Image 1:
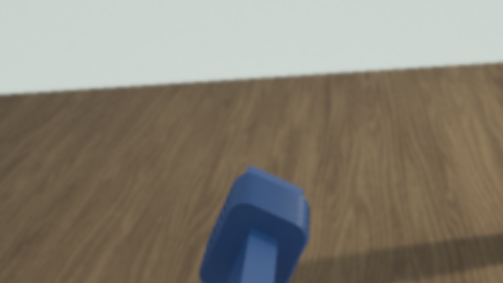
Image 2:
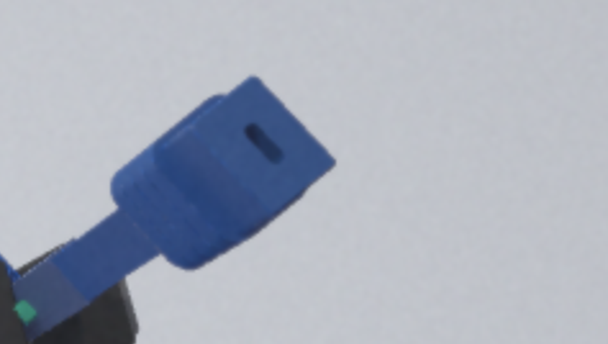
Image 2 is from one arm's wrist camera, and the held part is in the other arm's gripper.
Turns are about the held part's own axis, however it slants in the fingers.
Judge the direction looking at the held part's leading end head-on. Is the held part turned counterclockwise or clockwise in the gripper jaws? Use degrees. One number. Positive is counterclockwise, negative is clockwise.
25

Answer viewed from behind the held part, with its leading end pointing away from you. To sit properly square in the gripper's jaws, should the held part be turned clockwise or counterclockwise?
Counterclockwise

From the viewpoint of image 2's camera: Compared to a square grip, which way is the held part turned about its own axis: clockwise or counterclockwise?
Counterclockwise

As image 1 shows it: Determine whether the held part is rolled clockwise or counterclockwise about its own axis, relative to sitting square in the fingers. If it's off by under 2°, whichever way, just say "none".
Clockwise
